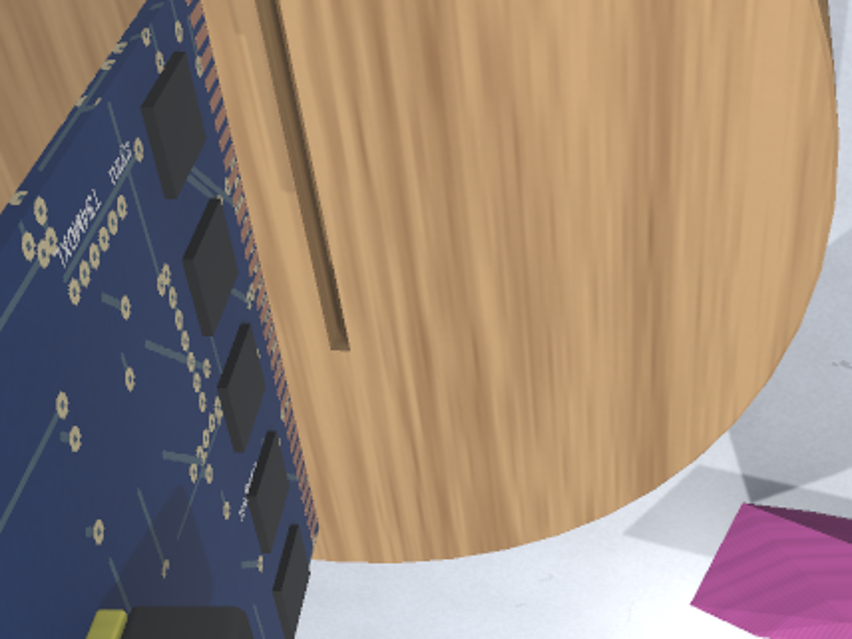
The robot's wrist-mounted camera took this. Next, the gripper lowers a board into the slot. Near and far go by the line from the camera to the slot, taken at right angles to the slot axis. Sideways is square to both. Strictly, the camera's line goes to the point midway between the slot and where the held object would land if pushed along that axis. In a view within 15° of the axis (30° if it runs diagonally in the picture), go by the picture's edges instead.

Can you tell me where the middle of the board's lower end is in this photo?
(259, 292)

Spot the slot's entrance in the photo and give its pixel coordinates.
(288, 103)

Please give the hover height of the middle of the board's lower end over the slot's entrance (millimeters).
19.3 mm

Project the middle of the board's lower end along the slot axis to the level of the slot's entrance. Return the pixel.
(305, 191)

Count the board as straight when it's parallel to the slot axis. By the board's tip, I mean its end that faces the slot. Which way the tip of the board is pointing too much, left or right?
It points too much to the left.

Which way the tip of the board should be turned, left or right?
It should be turned to the right.

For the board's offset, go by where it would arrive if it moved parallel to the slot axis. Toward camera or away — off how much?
9.7 mm away from the camera.

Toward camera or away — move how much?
9.7 mm toward the camera.

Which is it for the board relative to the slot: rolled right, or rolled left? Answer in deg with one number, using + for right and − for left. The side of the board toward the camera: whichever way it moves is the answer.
0

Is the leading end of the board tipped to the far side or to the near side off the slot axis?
far side

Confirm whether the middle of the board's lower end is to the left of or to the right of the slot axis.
right

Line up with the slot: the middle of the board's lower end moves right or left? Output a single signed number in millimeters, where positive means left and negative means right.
+5.6
